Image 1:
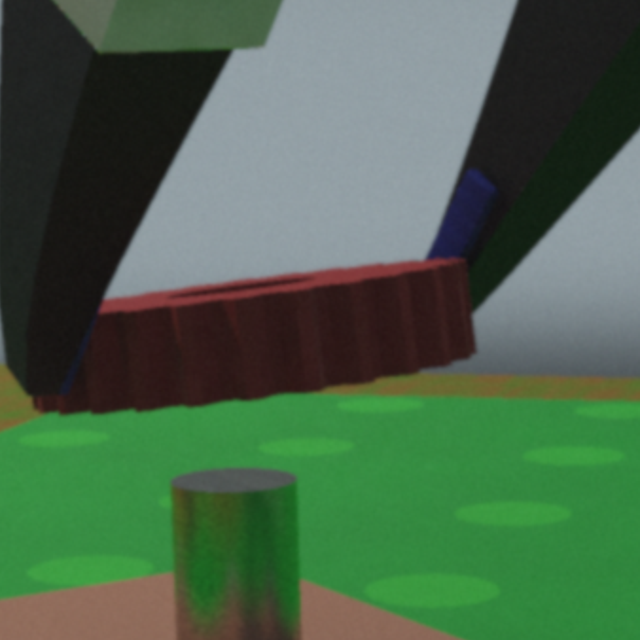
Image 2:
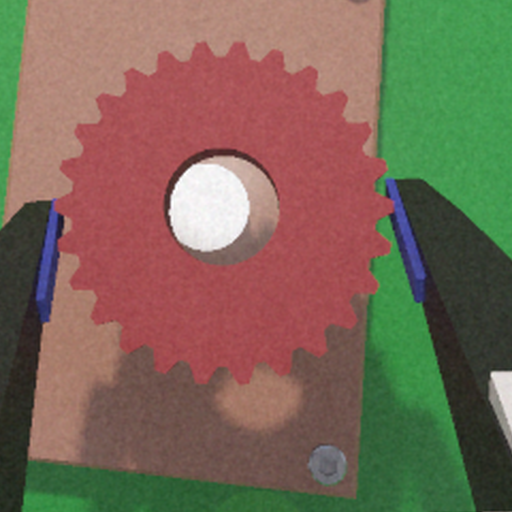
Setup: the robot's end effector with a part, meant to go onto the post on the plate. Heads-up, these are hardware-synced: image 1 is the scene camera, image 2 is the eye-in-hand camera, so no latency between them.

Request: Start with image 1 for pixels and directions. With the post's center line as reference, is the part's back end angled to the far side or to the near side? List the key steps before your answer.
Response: Leading end at [253, 379]
10 mm back along its center line: [241, 287]
If it were straight, that would be at [250, 287]
The difference has a component of 0.5 px to the far side
At about 0.93 px/mm, that's 0.5 / 0.93 = 0.5 mm
Its back end leans asin(0.5 / 10) = 3° that way, so its leading end points to the near side
Answer: Far side
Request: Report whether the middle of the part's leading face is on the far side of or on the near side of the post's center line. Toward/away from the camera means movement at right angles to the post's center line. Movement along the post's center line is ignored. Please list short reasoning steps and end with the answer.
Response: Leading end at [253, 379], post at [233, 479]
Gap along the axis ≈ 10.7 mm
Pushed straight on, it lands at [256, 476]
Its miss has a component of 2.5 px to the far side
Scale that way ≈ 1.77 px/mm
Offset = 2.5 / 1.77 = 1.4 mm
Answer: Far side
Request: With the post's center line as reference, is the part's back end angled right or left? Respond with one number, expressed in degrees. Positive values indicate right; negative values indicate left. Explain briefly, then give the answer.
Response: Leading end at [253, 379]
10 mm back along its center line: [241, 287]
If it were straight, that would be at [250, 287]
The difference has a component of 9.0 px left
At about 9.31 px/mm, that's 9.0 / 9.31 = 1.0 mm
Its back end leans asin(1.0 / 10) = 6° that way, so its leading end points right
Answer: -6
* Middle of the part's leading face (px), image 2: [224, 210]
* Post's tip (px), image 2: [205, 206]
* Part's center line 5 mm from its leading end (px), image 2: [222, 208]
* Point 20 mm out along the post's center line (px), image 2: [204, 211]
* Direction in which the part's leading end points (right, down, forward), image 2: [0.11, 0.26, 0.96]
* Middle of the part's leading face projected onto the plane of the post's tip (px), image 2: [224, 208]
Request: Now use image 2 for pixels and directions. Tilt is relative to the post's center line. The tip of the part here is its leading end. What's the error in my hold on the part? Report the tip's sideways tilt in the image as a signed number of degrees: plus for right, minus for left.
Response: 3°
